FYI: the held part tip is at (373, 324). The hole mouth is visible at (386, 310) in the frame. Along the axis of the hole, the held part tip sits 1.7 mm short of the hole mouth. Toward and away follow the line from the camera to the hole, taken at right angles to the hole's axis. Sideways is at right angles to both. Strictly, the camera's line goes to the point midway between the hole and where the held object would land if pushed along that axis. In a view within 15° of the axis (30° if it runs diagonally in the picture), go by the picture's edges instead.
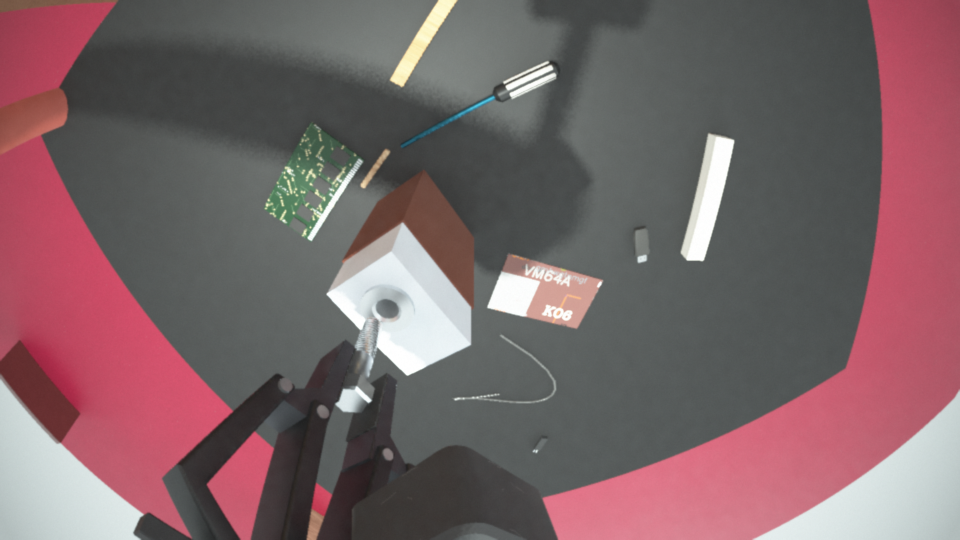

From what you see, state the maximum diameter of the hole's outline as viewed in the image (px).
24 px
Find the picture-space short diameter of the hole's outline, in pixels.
19 px
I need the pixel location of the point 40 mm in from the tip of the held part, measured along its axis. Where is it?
(354, 384)
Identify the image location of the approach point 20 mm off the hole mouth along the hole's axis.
(378, 338)
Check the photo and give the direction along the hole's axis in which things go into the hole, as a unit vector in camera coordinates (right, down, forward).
[-0.01, -0.51, 0.86]
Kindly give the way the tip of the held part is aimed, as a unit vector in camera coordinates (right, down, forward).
[-0.01, -0.50, 0.87]
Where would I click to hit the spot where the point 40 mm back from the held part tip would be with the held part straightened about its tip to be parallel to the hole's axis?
(354, 385)
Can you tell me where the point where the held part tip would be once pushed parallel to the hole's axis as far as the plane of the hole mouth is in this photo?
(374, 322)
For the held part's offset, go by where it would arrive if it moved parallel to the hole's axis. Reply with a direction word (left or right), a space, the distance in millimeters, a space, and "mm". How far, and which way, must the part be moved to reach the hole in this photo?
right 4 mm
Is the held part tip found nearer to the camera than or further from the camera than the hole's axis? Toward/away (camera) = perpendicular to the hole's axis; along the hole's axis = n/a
further
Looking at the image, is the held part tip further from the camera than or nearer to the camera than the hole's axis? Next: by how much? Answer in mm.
further, 9 mm
